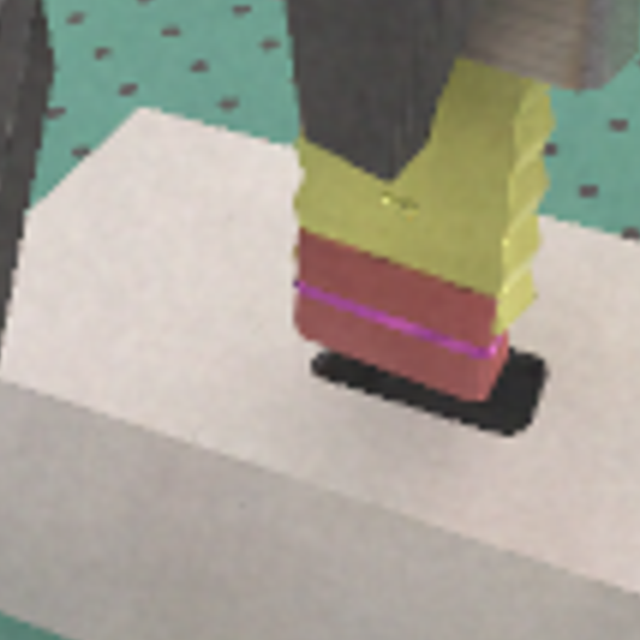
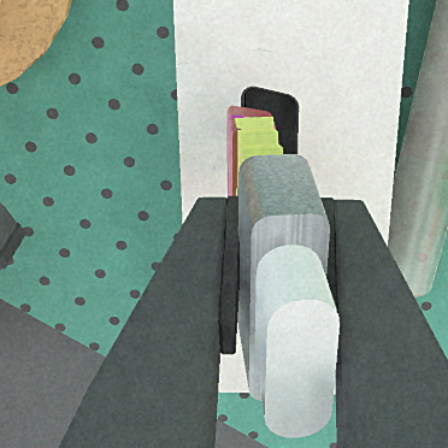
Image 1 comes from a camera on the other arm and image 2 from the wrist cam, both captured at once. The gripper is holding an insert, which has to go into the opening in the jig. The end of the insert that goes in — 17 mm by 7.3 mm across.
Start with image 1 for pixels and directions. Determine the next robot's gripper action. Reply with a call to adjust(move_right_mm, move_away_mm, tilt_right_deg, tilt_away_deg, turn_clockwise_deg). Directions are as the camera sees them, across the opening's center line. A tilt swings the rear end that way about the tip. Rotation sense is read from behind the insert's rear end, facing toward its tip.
adjust(2.1, 2.6, -8, -5, -1)
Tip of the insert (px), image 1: [407, 347]
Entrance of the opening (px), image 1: [436, 369]
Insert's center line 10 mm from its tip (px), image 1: [415, 238]
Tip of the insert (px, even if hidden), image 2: [248, 150]
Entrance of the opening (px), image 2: [269, 140]
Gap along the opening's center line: 4.7 mm
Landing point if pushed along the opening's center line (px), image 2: [249, 138]
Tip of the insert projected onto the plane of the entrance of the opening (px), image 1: [411, 393]
